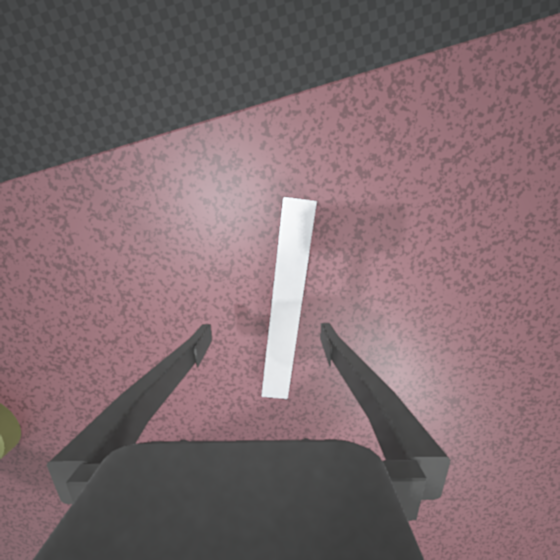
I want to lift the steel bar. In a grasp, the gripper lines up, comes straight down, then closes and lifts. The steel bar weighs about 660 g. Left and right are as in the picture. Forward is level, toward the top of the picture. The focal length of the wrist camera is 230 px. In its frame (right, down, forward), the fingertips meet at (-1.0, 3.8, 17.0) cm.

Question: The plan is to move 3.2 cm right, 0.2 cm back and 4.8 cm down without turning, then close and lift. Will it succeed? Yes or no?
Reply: Yes
